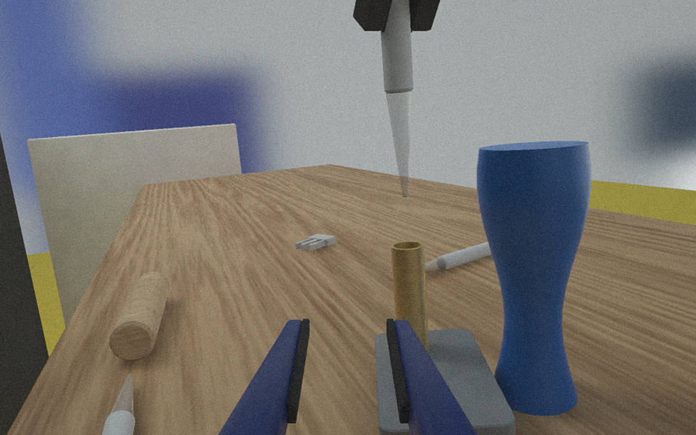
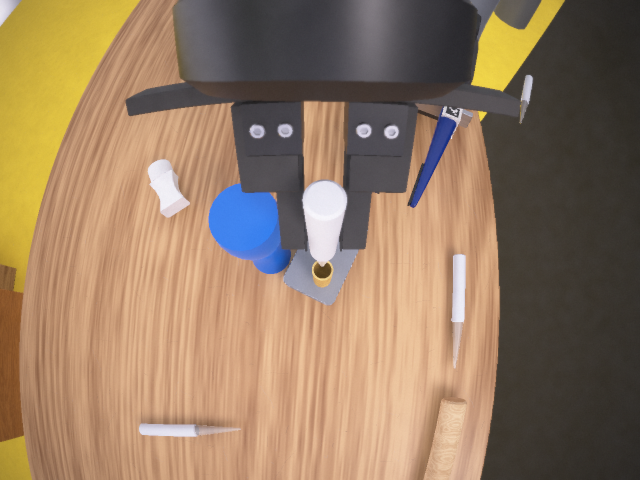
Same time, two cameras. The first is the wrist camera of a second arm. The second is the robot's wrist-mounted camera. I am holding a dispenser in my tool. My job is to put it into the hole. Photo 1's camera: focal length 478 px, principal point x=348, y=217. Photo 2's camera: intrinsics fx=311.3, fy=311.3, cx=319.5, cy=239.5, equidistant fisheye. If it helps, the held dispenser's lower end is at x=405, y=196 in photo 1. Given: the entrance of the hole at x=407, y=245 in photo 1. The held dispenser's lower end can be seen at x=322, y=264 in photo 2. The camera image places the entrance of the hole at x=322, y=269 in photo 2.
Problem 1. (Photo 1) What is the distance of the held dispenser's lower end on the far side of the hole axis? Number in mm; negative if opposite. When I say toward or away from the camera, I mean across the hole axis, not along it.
0.4
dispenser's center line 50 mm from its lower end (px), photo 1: x=398, y=78
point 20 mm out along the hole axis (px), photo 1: x=404, y=201
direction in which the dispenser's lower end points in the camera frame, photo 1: [0.08, 0.98, 0.19]
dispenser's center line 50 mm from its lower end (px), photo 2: x=322, y=246
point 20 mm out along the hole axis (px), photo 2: x=322, y=265
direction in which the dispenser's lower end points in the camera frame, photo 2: [0.00, 0.24, 0.97]
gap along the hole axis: 21.8 mm
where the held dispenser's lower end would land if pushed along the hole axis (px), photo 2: x=321, y=270
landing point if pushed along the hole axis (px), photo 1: x=407, y=244
